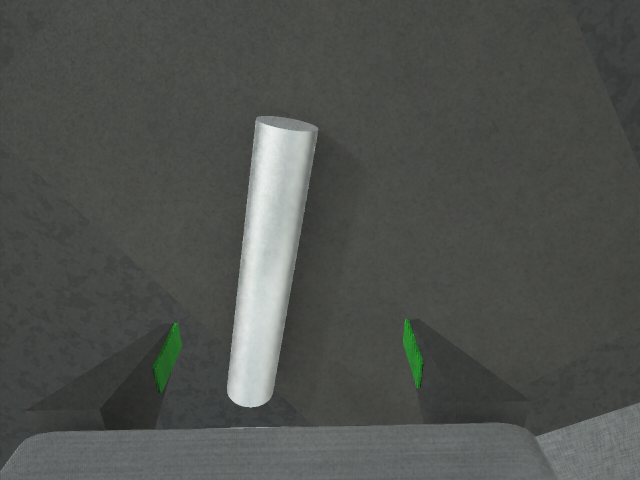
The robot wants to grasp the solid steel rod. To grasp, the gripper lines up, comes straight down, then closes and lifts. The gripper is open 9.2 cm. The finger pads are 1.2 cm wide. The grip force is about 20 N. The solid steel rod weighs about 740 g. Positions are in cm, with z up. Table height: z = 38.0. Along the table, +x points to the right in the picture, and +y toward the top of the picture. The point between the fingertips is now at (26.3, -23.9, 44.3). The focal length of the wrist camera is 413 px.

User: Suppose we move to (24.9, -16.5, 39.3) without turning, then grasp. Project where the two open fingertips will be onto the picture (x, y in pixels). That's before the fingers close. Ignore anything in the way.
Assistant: (155, 127) and (363, 124)

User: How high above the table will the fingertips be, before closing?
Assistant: 1.3 cm

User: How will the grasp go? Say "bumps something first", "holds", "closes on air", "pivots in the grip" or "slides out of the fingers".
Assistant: pivots in the grip
